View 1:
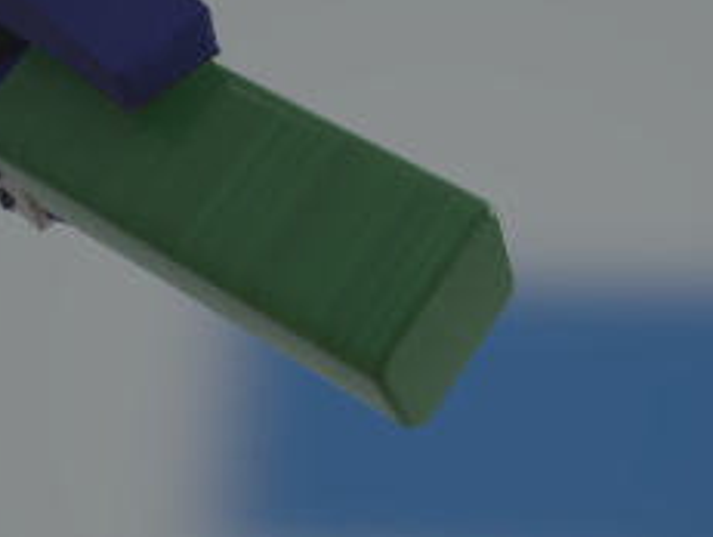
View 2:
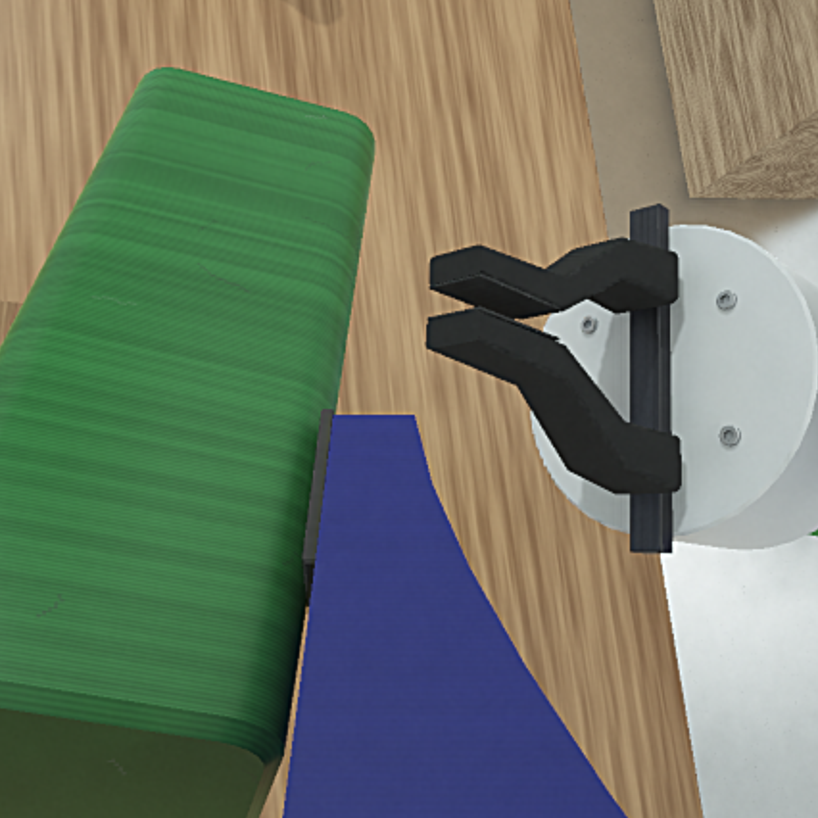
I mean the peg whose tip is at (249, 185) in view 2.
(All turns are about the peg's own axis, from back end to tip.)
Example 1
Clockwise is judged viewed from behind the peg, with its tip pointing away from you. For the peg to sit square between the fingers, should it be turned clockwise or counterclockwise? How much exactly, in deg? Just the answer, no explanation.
15.0° counterclockwise
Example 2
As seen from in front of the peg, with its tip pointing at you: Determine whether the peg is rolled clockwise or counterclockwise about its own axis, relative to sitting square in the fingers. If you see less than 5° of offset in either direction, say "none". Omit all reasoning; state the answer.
Counterclockwise
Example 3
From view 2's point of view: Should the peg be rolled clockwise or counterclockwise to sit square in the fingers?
Counterclockwise
